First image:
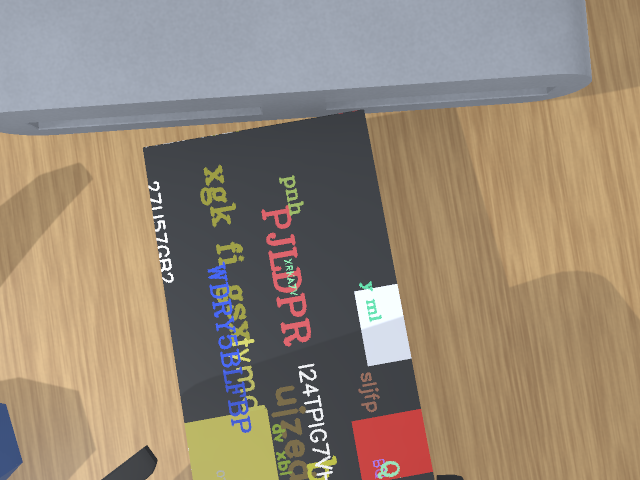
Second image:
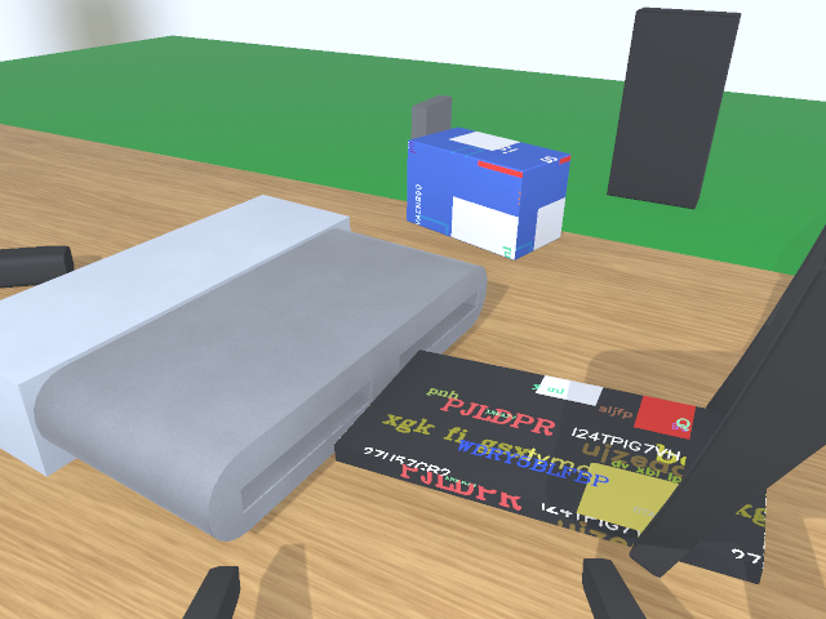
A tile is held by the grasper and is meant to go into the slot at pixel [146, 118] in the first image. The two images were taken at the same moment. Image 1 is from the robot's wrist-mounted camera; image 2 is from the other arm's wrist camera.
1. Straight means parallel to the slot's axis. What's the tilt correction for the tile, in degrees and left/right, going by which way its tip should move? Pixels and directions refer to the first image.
5° right

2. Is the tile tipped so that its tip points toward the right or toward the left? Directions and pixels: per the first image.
Its tip points toward the left.

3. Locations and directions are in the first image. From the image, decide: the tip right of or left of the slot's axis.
Right

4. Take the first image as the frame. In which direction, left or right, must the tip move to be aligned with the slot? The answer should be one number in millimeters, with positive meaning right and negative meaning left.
-24

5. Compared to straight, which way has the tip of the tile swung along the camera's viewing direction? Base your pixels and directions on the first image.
Away from the camera

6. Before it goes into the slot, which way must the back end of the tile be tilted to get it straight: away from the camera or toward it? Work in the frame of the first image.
The back end must be tilted 5° away from the camera.
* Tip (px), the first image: [254, 131]
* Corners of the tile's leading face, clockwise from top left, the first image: [142, 147], [363, 108], [362, 115], [148, 152]
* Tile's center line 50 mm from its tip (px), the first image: [292, 349]
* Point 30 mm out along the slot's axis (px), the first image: [155, 250]
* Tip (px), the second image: [381, 399]
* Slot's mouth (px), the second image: [314, 439]
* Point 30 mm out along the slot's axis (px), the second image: [413, 483]
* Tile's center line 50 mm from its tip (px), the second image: [555, 442]
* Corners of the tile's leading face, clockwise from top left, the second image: [418, 349], [419, 363], [335, 460], [333, 444]
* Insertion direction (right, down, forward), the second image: [-0.85, -0.26, 0.45]
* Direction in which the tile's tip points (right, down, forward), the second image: [-0.90, -0.16, 0.40]
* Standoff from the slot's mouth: 4 mm
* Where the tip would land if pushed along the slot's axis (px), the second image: [368, 394]
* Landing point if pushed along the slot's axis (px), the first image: [253, 111]
